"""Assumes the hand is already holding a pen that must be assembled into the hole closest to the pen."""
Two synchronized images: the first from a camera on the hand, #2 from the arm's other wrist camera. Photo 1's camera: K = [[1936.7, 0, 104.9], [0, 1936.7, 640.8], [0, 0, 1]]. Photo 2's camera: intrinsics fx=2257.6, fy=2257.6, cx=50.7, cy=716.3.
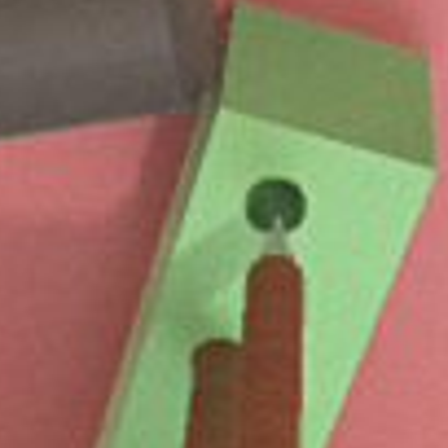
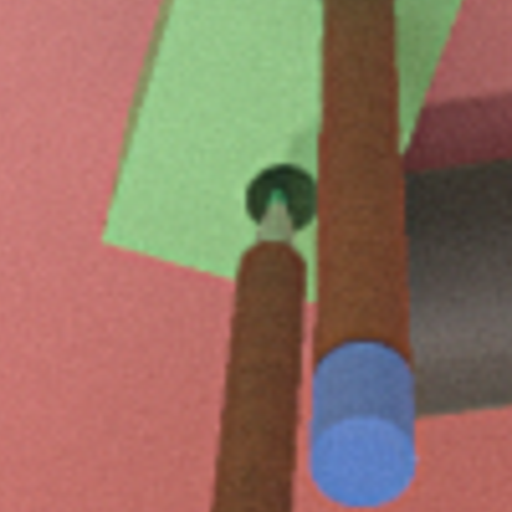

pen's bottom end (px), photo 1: (278, 220)
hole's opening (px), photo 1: (275, 206)
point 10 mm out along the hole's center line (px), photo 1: (272, 244)
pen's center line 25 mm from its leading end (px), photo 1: (273, 311)
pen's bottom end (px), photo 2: (278, 193)
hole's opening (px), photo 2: (282, 199)
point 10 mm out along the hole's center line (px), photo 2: (280, 239)
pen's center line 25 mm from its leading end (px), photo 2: (268, 309)
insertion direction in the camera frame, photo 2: [0.10, -0.60, 0.79]
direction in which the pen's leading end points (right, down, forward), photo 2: [0.12, -0.64, 0.76]
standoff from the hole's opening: 1.2 mm
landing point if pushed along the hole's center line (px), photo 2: (278, 188)
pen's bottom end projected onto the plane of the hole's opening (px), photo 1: (278, 215)
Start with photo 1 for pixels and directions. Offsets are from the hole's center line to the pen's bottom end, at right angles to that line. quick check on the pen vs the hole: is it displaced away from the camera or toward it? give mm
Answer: away from the camera, 1.2 mm
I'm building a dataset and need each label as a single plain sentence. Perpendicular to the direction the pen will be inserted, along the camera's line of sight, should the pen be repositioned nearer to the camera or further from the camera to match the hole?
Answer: It should be repositioned nearer to the camera.
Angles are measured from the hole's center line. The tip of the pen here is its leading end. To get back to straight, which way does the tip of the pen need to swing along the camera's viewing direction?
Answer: Toward the camera
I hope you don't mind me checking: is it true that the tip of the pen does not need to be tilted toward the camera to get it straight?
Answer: No
